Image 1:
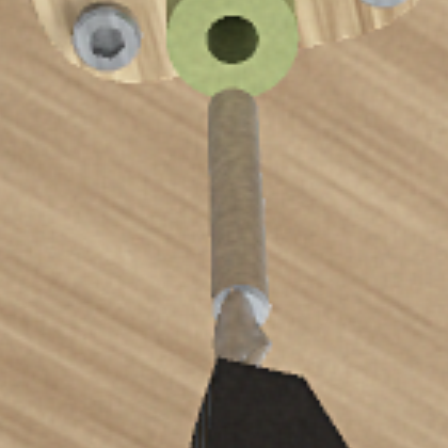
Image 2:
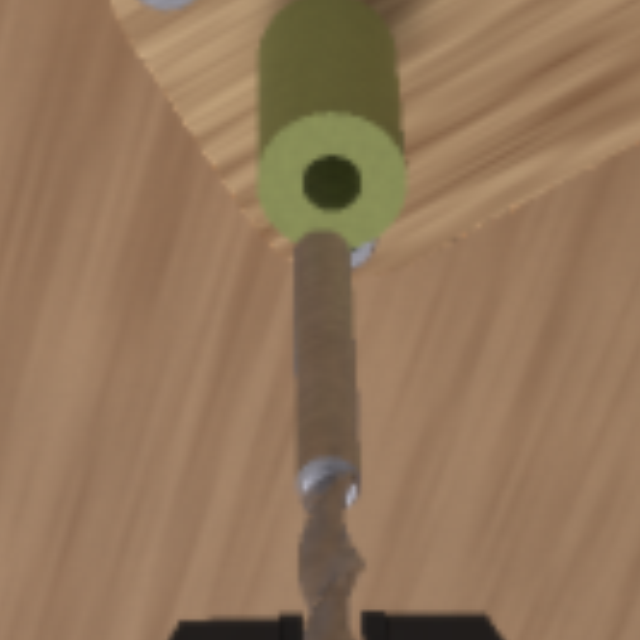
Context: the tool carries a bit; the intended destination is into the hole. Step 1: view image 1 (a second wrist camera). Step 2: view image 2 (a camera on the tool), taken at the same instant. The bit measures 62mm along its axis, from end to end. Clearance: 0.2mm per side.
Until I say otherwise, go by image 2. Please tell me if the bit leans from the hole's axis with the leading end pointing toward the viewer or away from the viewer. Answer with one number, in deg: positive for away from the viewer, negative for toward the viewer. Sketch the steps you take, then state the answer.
Leading end at [321, 252]
30 mm back along its center line: [329, 508]
If it were straight, that would be at [329, 508]
The difference has a component of 0.0 px away from the viewer
At about 15.24 px/mm, that's 0.0 / 15.24 = 0.0 mm
Its tail end leans asin(0.0 / 30) = 0° that way
Answer: 0
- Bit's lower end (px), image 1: [232, 108]
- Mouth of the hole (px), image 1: [232, 39]
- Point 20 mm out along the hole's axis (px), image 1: [238, 167]
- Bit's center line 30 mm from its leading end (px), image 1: [241, 329]
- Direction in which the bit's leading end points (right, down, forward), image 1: [-0.03, -0.62, 0.78]
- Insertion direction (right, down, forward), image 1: [-0.03, -0.62, 0.78]
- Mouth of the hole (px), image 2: [332, 183]
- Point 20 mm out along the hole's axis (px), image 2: [337, 331]
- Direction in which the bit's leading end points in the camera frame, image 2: [-0.03, -0.62, 0.78]
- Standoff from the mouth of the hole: 9.7 mm
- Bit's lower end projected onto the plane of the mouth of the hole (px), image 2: [319, 183]
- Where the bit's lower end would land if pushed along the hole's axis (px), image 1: [229, 49]

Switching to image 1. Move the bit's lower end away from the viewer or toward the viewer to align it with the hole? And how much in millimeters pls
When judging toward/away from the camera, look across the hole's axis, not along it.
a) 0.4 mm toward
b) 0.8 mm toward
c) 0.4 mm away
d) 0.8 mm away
b

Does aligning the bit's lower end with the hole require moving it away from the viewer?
No
